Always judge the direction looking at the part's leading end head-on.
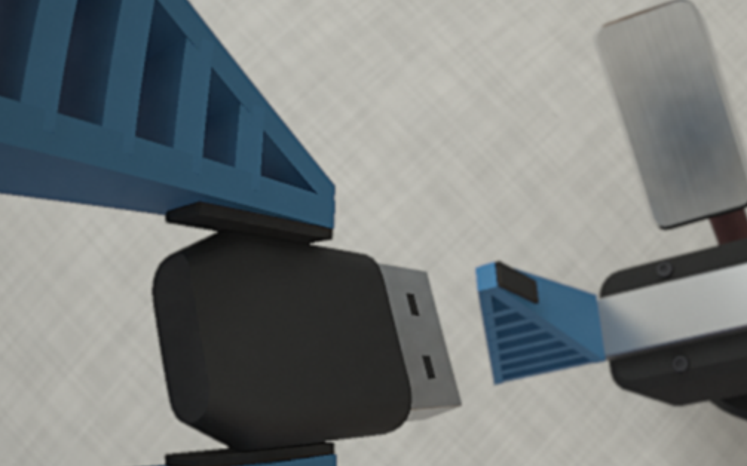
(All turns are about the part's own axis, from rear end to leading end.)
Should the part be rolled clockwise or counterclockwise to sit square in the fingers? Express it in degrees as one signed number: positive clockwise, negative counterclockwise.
-17
